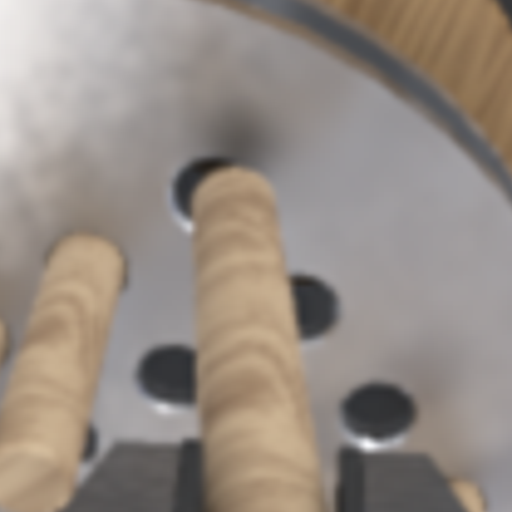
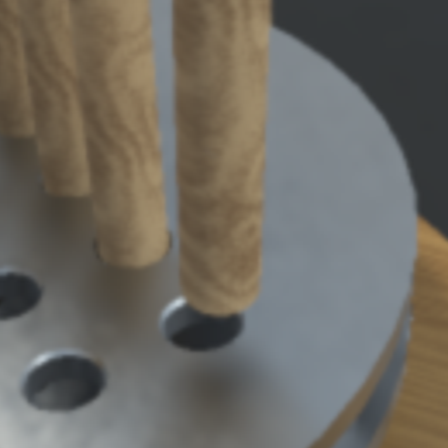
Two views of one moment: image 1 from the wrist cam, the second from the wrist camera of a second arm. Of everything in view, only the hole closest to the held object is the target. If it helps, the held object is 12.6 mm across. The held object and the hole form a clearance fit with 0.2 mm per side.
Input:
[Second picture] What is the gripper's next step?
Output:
Tilt the held object's rear end 2 deg to the left and 5 deg further from the camera, pivoting on its tip. Move the held object 3 mm to the left and 4 mm further from the camera. Then push it straight in.
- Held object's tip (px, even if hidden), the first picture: (233,204)
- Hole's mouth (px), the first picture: (212,196)
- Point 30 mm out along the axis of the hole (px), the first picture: (198,293)
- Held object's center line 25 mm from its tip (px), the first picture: (241,282)
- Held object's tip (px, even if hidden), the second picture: (220,289)
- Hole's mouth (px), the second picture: (202,321)
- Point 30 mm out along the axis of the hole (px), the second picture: (192,172)
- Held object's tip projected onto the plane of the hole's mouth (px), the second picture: (223,338)
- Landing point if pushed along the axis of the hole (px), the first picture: (237,175)
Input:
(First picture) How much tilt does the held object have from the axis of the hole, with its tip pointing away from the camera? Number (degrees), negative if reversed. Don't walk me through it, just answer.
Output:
+3
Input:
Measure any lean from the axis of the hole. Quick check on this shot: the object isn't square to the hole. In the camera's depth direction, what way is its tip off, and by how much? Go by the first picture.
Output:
Away from the camera, 3°
